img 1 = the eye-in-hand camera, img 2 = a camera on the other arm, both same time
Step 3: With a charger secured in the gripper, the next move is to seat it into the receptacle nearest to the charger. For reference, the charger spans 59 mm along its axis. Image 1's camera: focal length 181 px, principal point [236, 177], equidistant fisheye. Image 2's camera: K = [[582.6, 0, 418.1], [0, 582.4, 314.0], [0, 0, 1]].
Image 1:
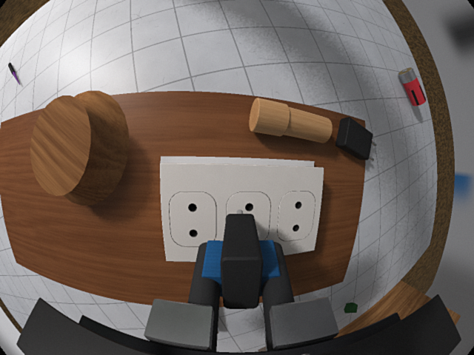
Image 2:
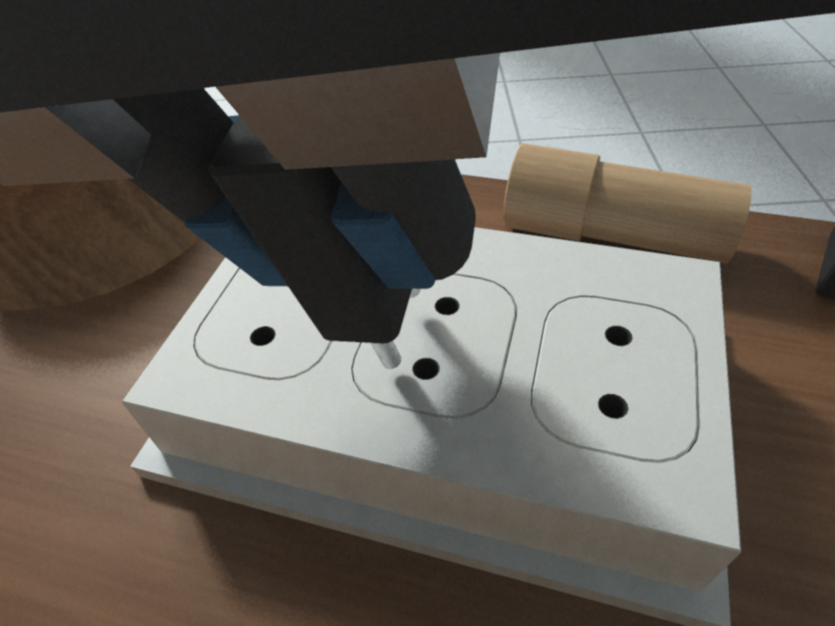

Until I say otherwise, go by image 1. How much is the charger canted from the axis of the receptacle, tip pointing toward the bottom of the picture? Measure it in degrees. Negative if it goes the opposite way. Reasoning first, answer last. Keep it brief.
Tip at [239, 224]
50 mm back along its center line: [241, 273]
If it were straight, that would be at [261, 261]
The difference has a component of 10.7 px toward the bottom of the picture
At about 1.79 px/mm, that's 10.7 / 1.79 = 6.0 mm
Its rear end leans asin(6.0 / 50) = 7° that way, so its tip points toward the top of the picture
So: -7
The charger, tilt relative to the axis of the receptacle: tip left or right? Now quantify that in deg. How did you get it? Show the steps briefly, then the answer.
Tip at [239, 224]
50 mm back along its center line: [241, 273]
If it were straight, that would be at [261, 261]
The difference has a component of 19.4 px left
At about 2.19 px/mm, that's 19.4 / 2.19 = 8.9 mm
Its rear end leans asin(8.9 / 50) = 10° that way, so its tip points right
So: Right, 10°
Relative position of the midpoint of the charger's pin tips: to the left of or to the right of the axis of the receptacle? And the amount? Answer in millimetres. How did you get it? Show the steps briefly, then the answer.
Tip at [239, 224], receptacle at [248, 219]
Gap along the axis ≈ 3.9 mm
Pushed straight in, it lands at [238, 222]
Its miss has a component of 10.1 px left
Scale that way ≈ 1.37 px/mm
Offset = 10.1 / 1.37 = 7.4 mm
So: Left, 7.4 mm
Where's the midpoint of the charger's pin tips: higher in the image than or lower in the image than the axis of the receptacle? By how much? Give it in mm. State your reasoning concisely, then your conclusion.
Tip at [239, 224], receptacle at [248, 219]
Gap along the axis ≈ 3.9 mm
Pushed straight in, it lands at [238, 222]
Its miss has a component of 2.2 px toward the bottom of the picture
Scale that way ≈ 1.3 px/mm
Offset = 2.2 / 1.3 = 1.7 mm
So: Lower, 1.7 mm
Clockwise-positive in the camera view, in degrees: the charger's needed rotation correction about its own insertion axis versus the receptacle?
2°
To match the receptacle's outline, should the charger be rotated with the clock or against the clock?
with
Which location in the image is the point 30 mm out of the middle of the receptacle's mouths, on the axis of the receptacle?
[261, 236]
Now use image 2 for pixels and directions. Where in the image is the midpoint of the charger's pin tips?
[402, 325]
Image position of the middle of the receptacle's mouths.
[437, 335]
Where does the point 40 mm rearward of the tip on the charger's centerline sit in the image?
[339, 192]
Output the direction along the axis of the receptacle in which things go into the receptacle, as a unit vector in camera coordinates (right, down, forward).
[0.05, 0.66, 0.75]
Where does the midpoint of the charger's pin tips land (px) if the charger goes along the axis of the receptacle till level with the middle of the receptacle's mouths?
[404, 336]
